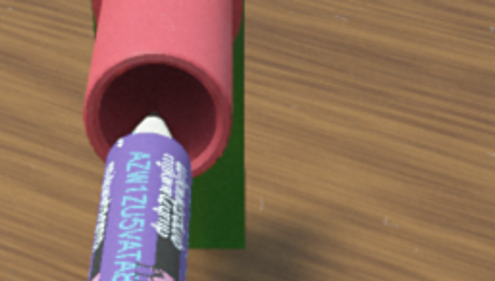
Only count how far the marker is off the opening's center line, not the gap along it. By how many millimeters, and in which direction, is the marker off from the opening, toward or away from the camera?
3.0 mm toward the camera
